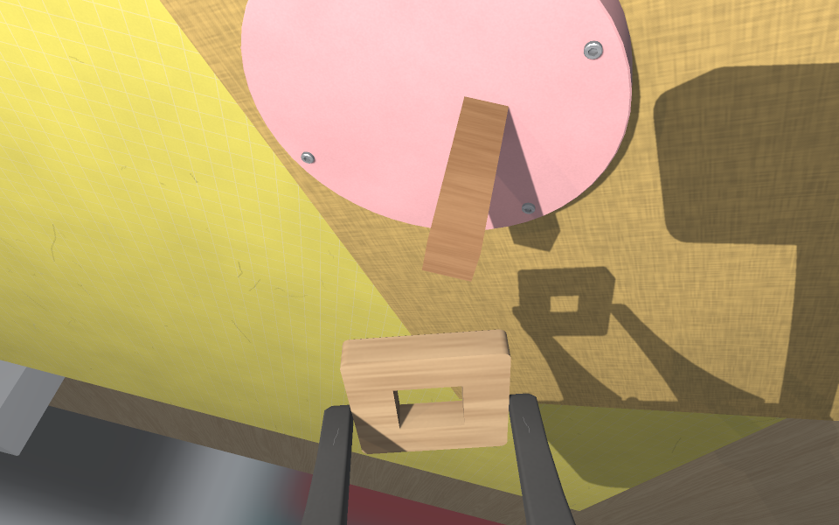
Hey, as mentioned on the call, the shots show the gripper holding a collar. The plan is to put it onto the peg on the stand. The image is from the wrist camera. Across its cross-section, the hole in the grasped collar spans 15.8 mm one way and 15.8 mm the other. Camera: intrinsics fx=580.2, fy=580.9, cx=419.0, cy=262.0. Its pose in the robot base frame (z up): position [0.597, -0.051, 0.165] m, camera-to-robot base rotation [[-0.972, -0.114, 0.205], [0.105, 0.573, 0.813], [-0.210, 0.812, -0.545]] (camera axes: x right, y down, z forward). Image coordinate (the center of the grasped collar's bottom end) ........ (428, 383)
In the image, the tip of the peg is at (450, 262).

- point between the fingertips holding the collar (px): (430, 404)
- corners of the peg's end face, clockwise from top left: (427, 241), (480, 253), (471, 281), (421, 270)
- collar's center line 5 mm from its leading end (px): (429, 401)
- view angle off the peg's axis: 56°
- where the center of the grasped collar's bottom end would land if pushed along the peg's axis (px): (455, 261)
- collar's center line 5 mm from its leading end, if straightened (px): (424, 403)

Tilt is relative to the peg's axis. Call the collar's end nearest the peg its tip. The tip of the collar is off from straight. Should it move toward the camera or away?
toward

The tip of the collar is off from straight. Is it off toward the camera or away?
away

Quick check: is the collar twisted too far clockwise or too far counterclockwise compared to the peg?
counterclockwise

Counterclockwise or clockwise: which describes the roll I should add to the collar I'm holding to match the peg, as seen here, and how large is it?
Clockwise, 11°.

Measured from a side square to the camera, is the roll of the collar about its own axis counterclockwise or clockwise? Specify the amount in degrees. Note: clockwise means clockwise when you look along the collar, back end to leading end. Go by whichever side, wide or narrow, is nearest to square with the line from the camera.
counterclockwise, 2°

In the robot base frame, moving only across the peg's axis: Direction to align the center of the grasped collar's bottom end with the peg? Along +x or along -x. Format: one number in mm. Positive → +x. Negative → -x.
1.5

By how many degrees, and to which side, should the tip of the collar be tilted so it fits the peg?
12° to the right

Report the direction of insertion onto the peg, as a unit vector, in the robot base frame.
[0.00, 0.00, -1.00]

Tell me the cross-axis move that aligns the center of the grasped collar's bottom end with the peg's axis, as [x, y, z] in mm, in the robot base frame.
[1.5, 0.4, 0.0]

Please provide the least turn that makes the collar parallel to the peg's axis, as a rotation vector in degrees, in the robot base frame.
[-13, 15, 0]

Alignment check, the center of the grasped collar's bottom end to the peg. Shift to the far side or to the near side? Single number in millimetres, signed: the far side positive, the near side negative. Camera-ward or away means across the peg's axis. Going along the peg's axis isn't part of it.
0.7
